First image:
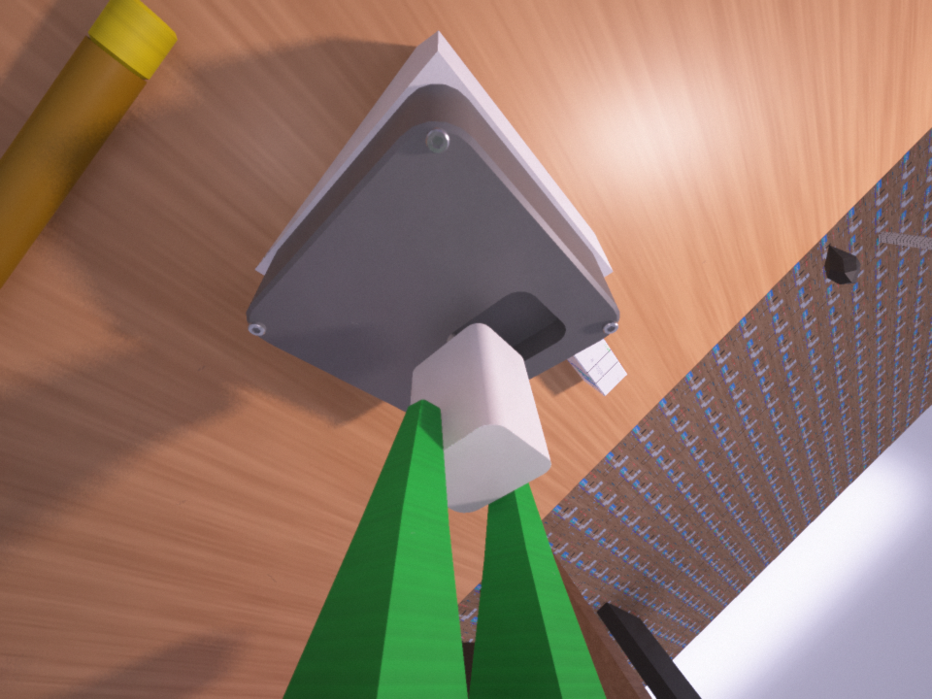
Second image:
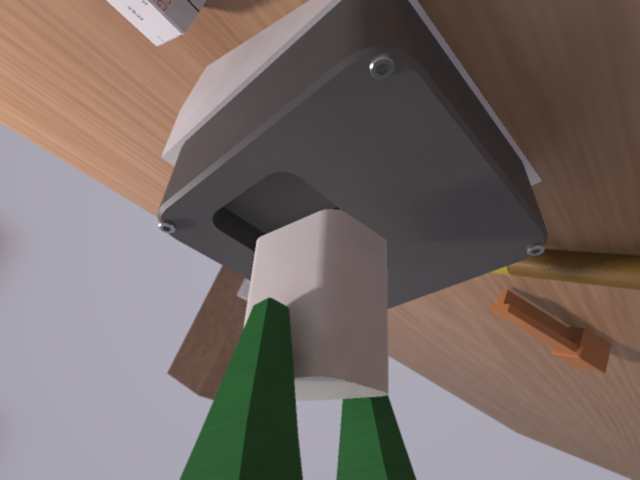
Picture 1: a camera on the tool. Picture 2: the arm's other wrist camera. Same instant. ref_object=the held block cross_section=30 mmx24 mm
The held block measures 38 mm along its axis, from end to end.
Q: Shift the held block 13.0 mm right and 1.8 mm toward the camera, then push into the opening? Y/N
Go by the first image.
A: No. Swing the held block's tail end 9 degrees away from the camera, pivoting on its leading end. Then make that move, and push it straight in.
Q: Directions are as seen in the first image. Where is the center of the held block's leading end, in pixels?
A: [468, 368]
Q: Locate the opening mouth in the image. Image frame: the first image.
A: [506, 337]
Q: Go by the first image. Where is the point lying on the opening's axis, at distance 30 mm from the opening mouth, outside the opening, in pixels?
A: [518, 416]
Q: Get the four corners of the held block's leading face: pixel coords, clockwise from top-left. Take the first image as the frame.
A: [406, 374], [478, 317], [529, 363], [459, 411]
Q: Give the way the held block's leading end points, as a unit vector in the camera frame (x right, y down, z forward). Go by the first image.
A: [-0.06, -0.61, 0.79]
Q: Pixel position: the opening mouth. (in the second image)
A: [277, 220]
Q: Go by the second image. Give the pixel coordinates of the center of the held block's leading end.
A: [320, 242]
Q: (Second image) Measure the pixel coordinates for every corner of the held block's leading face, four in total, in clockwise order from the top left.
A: [249, 241], [334, 204], [393, 244], [310, 271]
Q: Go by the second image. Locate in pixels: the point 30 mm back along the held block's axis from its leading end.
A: [312, 356]
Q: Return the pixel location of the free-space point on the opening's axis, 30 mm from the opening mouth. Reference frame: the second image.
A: [264, 314]
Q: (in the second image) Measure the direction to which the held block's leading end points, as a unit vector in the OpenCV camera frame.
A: [0.06, -0.88, 0.47]
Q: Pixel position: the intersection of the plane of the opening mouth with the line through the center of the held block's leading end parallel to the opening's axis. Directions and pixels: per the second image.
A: [322, 214]
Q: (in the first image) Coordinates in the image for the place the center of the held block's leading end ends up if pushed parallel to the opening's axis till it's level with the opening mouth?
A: [466, 345]
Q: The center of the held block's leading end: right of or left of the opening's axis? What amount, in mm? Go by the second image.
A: right, 12.4 mm
